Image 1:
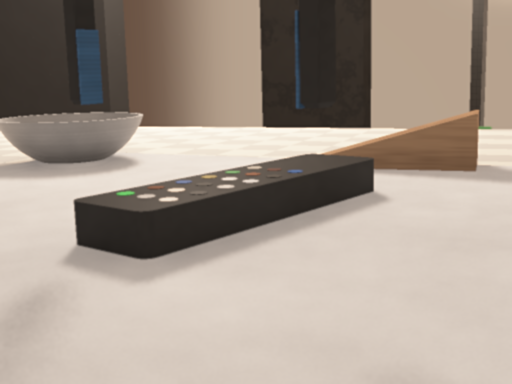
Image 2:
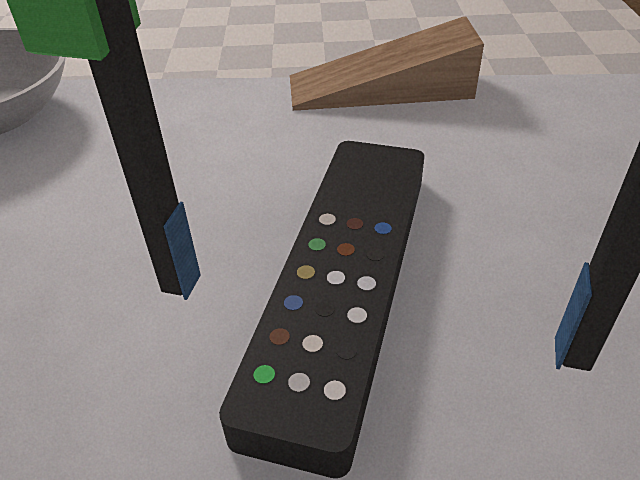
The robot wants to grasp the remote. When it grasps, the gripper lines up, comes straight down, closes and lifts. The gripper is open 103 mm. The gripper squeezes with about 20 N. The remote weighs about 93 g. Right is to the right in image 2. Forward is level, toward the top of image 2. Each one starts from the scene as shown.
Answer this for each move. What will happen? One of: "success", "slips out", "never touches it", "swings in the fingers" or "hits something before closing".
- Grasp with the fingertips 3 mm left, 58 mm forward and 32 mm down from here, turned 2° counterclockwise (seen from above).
never touches it
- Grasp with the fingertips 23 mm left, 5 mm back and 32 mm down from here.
never touches it
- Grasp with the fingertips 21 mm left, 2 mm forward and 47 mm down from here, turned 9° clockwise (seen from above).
success
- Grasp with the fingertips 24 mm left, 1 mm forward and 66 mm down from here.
hits something before closing
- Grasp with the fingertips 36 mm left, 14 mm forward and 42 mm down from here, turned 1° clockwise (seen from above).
success
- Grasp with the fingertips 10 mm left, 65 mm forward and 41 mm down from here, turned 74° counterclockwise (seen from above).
hits something before closing
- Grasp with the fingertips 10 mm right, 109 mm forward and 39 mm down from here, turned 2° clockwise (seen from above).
success
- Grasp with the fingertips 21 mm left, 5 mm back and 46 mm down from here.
success
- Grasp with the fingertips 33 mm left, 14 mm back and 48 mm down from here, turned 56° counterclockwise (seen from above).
hits something before closing
